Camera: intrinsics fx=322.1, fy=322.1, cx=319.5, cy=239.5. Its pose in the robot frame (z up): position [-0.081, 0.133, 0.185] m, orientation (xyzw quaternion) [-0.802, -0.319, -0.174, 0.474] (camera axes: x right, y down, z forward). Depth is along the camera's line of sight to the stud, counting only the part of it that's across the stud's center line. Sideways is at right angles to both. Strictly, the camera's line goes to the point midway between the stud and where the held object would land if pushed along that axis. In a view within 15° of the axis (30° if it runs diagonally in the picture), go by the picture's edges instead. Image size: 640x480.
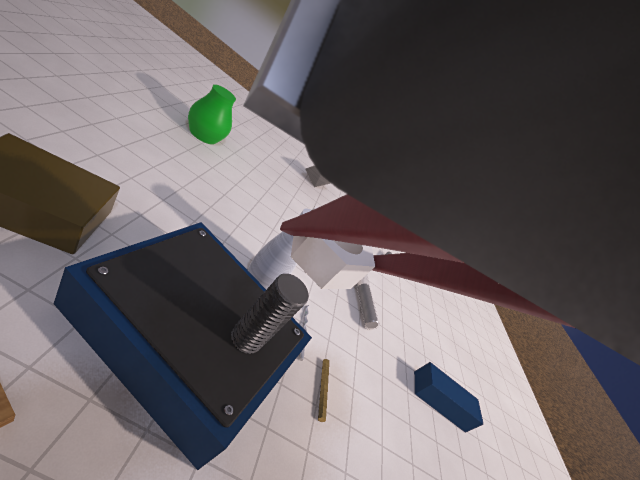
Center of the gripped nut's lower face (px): [321, 259]
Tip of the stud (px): [293, 288]
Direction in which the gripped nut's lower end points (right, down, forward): [-0.58, 0.64, 0.50]
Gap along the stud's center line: 24 mm
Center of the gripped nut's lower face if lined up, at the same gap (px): [321, 258]
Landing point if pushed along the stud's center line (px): [293, 289]
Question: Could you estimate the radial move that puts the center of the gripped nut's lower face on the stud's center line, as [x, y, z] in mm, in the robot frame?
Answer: [-0.5, 0.9, 0.0]
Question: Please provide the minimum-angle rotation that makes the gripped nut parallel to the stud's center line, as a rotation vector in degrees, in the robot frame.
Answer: [-1, 0, 0]
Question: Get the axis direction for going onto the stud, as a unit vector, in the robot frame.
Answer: [0.00, 0.00, -1.00]
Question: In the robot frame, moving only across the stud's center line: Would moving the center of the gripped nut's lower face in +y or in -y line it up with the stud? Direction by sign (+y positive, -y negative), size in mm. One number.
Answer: +1
